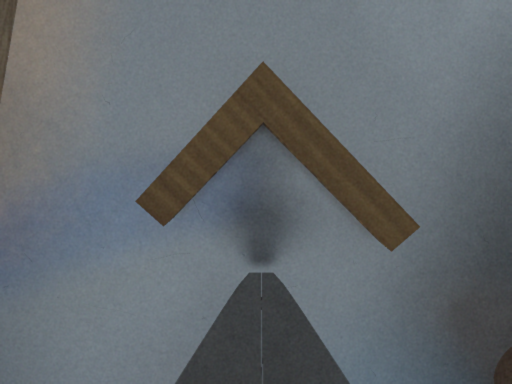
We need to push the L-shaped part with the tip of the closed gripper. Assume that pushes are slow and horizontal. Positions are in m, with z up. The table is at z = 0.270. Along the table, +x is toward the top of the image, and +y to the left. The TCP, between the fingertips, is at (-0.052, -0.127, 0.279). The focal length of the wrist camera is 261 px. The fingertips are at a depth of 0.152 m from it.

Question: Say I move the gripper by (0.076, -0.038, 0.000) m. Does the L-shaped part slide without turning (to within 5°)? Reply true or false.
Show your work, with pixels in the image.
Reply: The push goes from (261, 276) to (333, 144).
In the image, it goes mostly up.
The center of mass is at (277, 161).
The push's line passes right of the center of mass.
Pushing up, right of the center of mass, turns it counterclockwise.
Answer: false
